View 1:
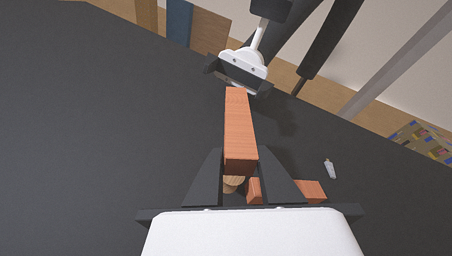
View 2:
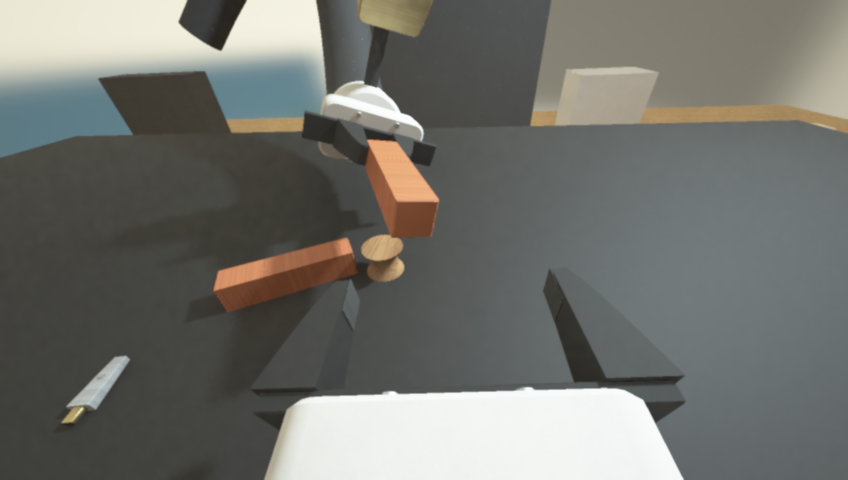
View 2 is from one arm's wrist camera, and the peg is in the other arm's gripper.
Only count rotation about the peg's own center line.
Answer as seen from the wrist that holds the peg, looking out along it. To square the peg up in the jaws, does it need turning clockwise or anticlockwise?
anticlockwise
